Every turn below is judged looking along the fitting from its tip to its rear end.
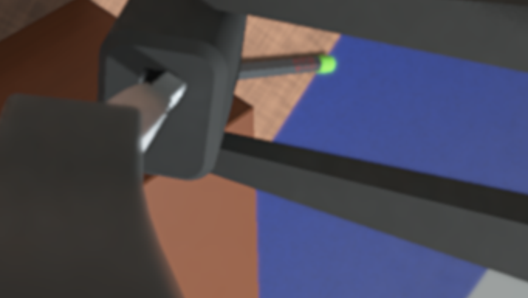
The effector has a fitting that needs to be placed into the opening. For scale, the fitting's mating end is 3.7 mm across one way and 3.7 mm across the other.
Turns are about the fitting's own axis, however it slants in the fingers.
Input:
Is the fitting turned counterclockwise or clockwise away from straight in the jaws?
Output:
counterclockwise
